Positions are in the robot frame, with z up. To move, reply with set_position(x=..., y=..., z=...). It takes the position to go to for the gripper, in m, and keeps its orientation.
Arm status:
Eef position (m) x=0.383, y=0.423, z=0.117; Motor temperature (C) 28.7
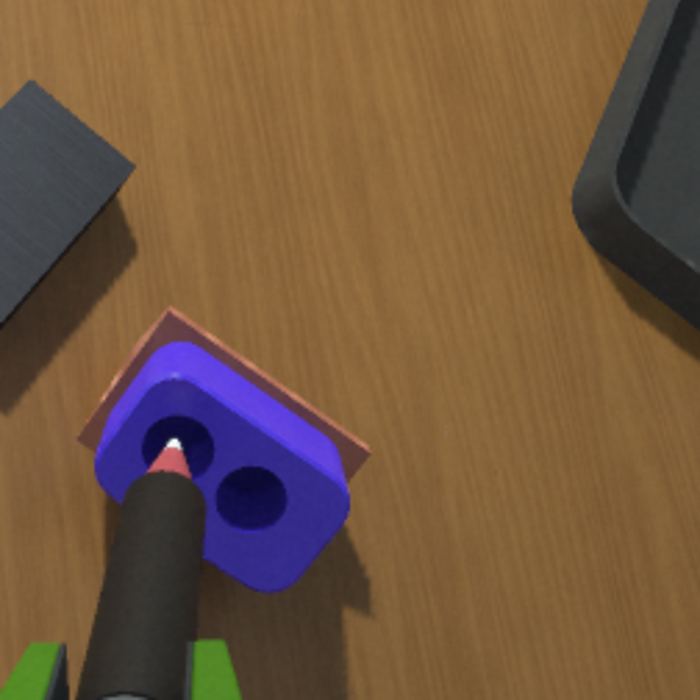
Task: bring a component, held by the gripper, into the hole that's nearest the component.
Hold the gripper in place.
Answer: set_position(x=0.383, y=0.423, z=0.117)
